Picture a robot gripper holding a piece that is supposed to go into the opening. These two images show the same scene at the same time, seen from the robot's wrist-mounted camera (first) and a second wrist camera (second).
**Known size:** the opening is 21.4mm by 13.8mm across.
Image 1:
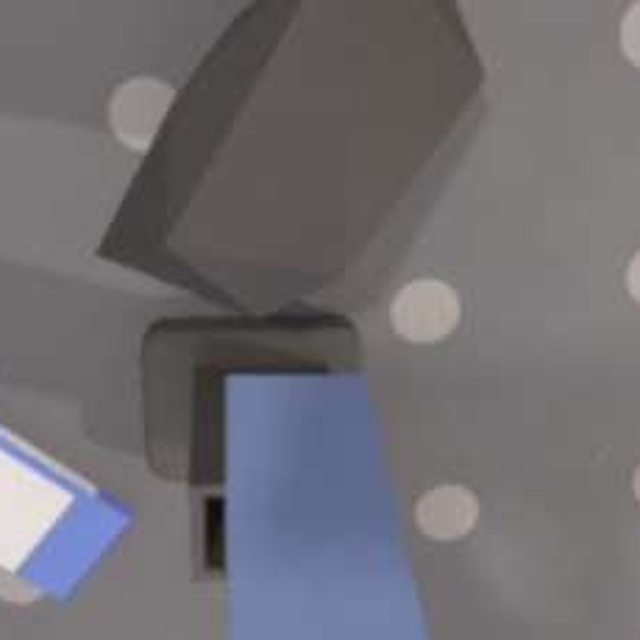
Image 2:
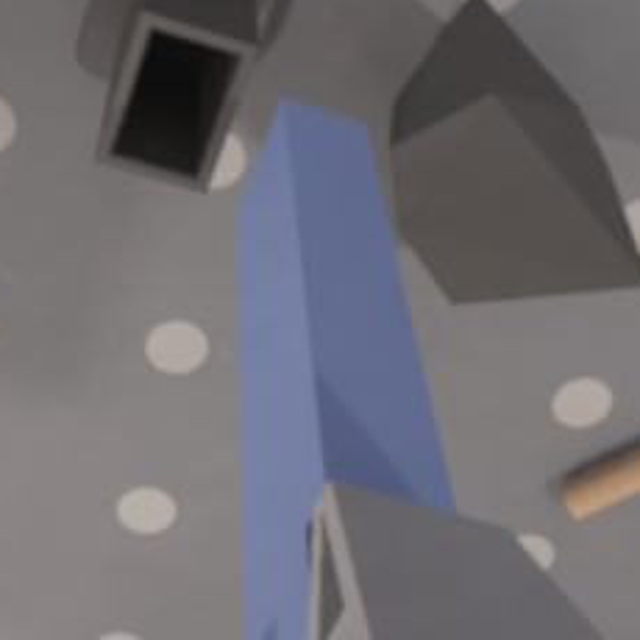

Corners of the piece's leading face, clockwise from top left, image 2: (282, 96), (364, 123), (314, 236), (235, 212)
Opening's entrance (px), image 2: (175, 106)
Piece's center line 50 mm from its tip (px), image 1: (315, 596)
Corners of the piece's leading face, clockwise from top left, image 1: (226, 375), (364, 376), (359, 453), (226, 453)
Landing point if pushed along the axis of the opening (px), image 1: (294, 414)
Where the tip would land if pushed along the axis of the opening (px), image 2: (299, 168)

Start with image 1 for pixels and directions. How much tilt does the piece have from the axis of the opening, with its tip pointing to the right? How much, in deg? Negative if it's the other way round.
0
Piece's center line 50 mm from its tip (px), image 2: (321, 352)
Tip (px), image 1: (294, 415)
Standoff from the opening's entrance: 0.2 mm
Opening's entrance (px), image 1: (269, 533)
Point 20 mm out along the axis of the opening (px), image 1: (273, 603)

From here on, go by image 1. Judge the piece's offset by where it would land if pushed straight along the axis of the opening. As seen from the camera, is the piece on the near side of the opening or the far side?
near

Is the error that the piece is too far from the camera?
No

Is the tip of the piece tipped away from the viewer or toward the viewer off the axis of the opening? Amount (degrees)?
0°
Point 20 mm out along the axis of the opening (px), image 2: (170, 164)
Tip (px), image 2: (299, 168)

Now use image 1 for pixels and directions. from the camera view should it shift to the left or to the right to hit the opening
to the left

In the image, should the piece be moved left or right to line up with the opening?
Left
